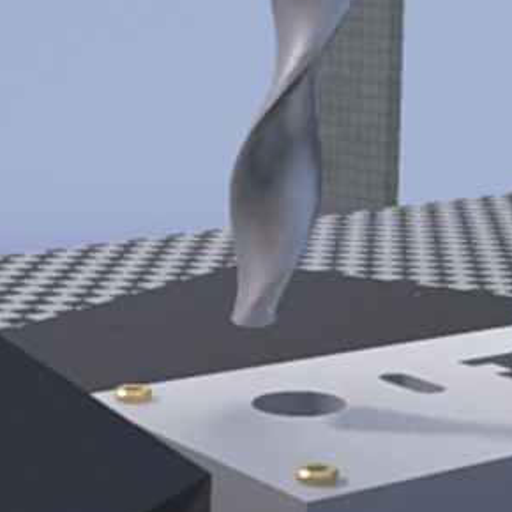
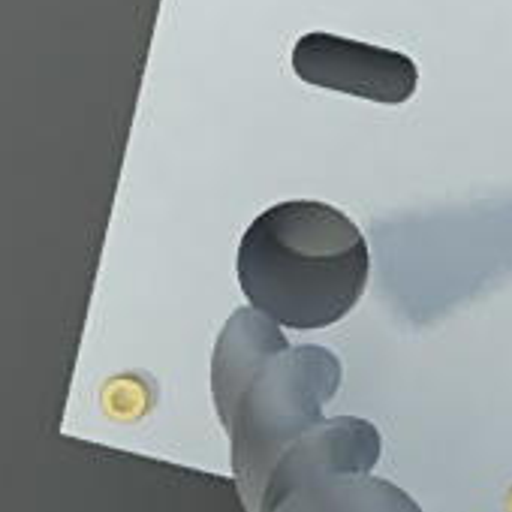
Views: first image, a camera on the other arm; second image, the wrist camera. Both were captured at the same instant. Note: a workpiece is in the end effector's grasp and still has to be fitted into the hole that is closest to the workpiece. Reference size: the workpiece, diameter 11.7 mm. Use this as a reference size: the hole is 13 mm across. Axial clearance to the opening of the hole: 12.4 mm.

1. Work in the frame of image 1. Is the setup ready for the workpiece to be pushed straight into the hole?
Not yet. Swing the workpiece's tail end 10 deg to the left, pivoting on its leading end. Shift the workpiece 6.0 mm to the right and 3.0 mm away from the viewer. Then guide it straight in.
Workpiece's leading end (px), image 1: (253, 317)
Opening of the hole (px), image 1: (299, 403)
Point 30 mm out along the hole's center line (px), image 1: (301, 177)
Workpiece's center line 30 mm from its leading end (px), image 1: (294, 83)
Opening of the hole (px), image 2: (302, 264)
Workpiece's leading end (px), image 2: (267, 360)
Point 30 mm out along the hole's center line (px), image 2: (282, 346)
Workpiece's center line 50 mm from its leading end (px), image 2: (318, 487)
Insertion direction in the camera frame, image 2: [0.07, -0.31, 0.95]
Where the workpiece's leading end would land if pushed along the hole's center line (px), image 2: (276, 326)
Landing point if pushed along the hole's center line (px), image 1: (254, 409)
